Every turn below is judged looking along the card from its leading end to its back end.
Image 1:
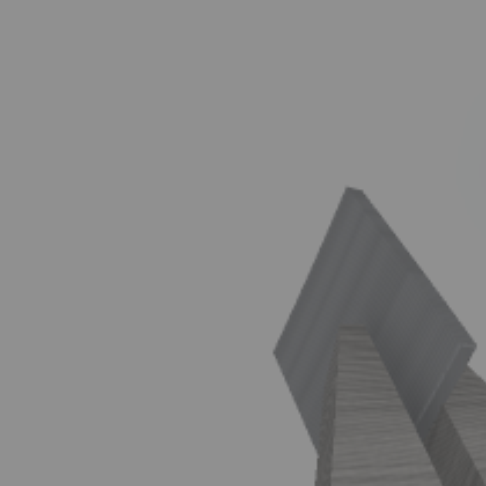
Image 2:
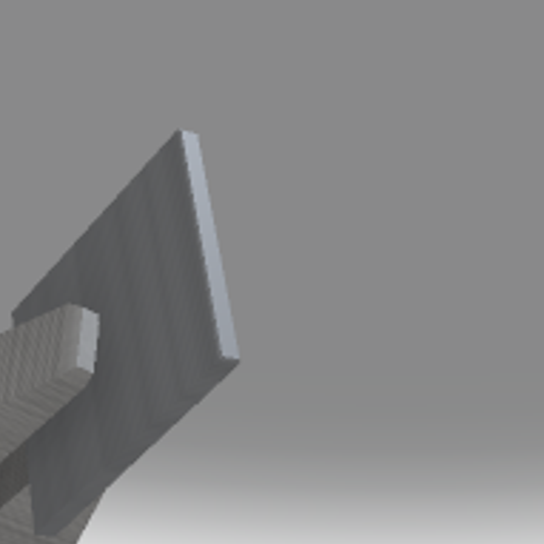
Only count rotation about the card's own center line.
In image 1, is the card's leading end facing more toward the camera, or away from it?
away
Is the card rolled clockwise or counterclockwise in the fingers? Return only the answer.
counterclockwise
